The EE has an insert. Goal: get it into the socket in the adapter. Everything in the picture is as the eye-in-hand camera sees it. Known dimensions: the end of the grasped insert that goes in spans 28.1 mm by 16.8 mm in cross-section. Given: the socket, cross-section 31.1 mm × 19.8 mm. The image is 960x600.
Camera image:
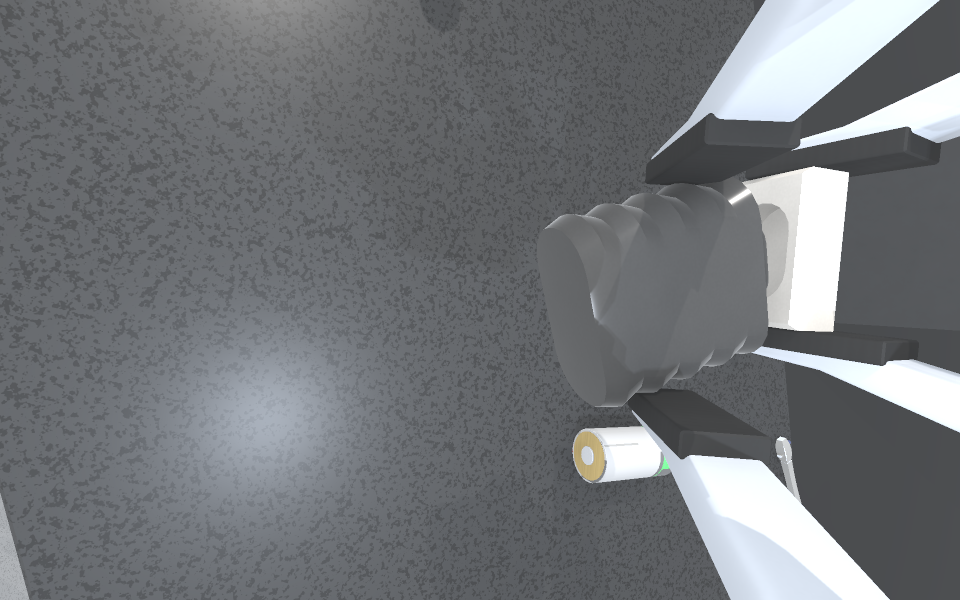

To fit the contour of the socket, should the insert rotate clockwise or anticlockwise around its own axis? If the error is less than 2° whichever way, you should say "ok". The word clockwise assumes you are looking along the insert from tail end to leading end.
Anticlockwise

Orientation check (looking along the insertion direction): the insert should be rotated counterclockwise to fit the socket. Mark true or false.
True

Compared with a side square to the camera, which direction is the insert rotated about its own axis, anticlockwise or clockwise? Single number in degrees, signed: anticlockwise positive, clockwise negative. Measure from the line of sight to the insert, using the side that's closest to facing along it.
-21.7

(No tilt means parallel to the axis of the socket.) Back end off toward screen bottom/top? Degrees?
Toward screen bottom, 19.6°

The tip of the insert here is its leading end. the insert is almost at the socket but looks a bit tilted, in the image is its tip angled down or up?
its tip is angled up.

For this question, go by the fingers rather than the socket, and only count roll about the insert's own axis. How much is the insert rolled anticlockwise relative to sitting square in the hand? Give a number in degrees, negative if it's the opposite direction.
-7.3

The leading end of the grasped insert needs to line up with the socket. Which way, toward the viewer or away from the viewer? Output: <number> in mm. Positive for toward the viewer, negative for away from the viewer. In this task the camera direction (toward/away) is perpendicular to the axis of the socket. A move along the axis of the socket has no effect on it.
0
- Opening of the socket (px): [758, 252]
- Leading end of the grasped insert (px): [745, 258]
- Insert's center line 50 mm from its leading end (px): [611, 304]
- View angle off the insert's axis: 45.8°
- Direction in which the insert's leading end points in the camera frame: [0.93, -0.29, 0.24]
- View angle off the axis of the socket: 42.6°
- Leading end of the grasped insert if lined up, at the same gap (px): [746, 251]
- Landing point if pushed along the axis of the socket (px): [756, 259]
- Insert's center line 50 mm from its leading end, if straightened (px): [608, 246]
